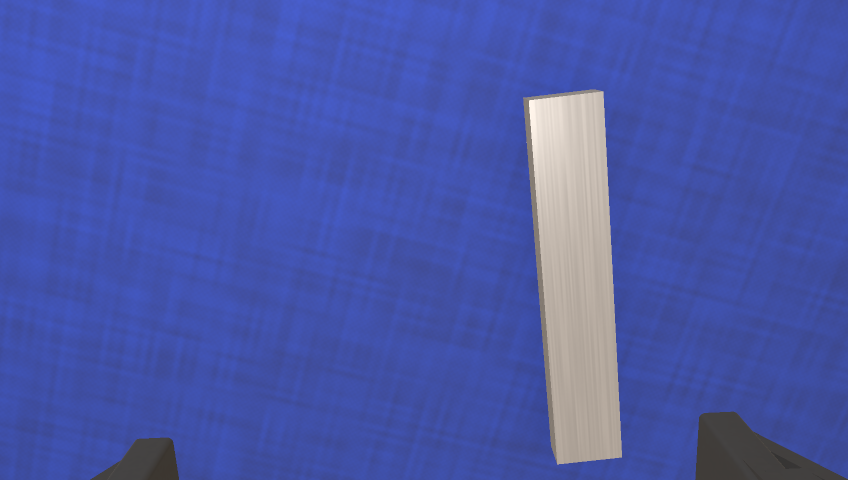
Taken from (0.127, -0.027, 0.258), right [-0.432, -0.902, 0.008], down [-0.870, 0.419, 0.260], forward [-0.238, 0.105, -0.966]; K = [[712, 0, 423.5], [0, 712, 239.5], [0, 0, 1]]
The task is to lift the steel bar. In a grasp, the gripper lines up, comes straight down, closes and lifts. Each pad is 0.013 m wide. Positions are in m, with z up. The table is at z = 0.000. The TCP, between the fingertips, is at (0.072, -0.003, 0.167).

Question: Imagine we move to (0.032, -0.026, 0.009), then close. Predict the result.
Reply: It's held firmly, and lifts cleanly.
